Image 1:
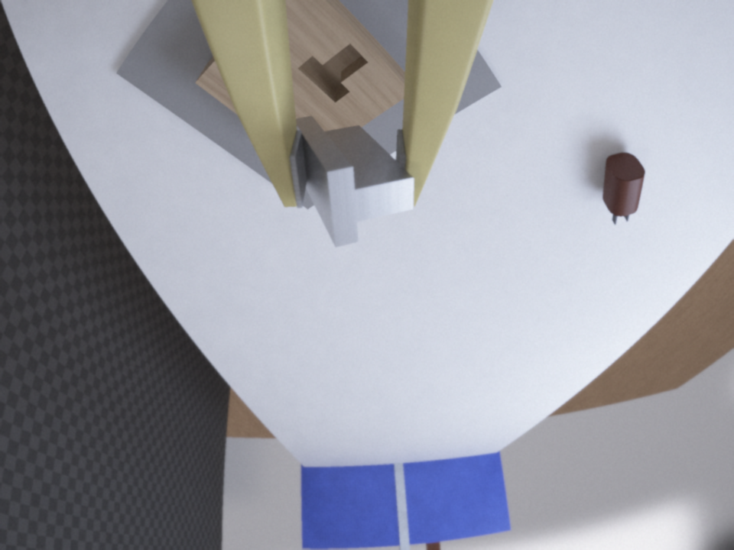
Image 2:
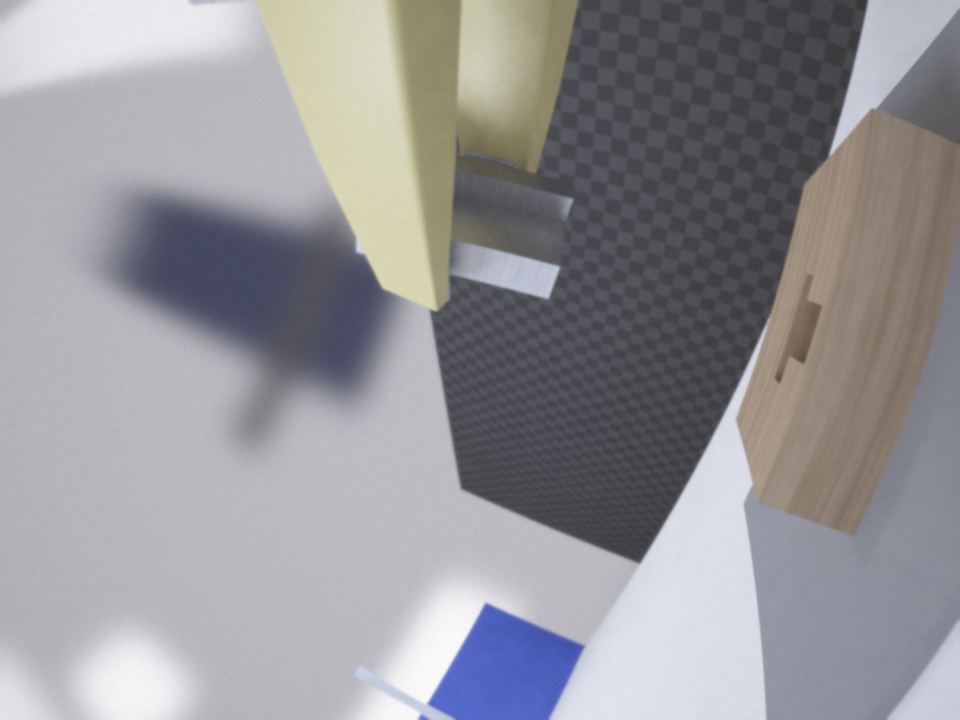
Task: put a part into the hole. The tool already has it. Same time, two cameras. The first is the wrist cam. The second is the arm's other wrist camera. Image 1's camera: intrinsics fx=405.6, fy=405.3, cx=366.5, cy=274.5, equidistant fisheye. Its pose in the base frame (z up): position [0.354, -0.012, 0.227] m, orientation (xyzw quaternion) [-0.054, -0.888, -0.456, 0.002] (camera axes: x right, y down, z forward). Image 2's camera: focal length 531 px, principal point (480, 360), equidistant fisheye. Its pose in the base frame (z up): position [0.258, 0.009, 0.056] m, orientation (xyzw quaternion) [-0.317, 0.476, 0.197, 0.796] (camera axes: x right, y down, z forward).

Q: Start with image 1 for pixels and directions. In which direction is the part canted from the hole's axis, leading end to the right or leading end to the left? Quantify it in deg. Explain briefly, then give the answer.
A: Leading end at (328, 143)
50 mm back along its center line: (373, 202)
If it were straight, that would be at (326, 237)
The difference has a component of 45.4 px to the right
At about 3.29 px/mm, that's 45.4 / 3.29 = 13.8 mm
Its tail end leans asin(13.8 / 50) = 16° that way, so its leading end points to the left
Answer: Left, 16°

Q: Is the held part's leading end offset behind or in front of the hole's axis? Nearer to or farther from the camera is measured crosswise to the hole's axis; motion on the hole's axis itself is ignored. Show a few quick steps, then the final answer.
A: Image 1: leading end at (328, 143), hole at (337, 69)
Image 2: leading end at (558, 250), hole at (801, 328)
Let g be the gap along the axis, d the offset away from image 1's camera, and s the offset to the right in image 1
s ≈ -3.2 mm
In image 1 it looks 29.8 mm out along the axis: 0.42 g + 0.91 d + 0.02 s = 29.8
In image 2 it looks 64.3 mm out along the axis: 0.98 g + 0.14 d - 0.15 s = 64.3
Solving: g = 64.7 mm, d = 3.0 mm
Answer: Behind

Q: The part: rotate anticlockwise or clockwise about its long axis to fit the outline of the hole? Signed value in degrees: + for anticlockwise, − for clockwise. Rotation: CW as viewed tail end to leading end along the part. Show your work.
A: Across its leading end, its midline runs from (296, 150) to (359, 137)
Matched to the hole, that would run from (306, 166) to (351, 120)
So it's rolled about 39° clockwise
Answer: 39

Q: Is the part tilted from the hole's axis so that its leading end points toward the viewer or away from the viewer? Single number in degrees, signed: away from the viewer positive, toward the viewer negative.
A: 15

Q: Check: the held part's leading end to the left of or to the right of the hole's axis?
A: Left
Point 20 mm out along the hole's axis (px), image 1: (337, 86)
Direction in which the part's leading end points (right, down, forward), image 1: [-0.34, -0.61, 0.71]
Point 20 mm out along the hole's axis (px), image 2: (725, 302)
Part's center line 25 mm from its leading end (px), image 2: (465, 226)
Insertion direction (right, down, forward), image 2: [0.88, 0.32, -0.35]
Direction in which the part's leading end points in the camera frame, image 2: [0.97, 0.24, 0.01]
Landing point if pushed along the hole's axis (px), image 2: (798, 326)
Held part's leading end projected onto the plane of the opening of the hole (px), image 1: (331, 73)

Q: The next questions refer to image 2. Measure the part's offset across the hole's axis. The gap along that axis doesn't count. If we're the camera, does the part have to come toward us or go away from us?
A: toward us
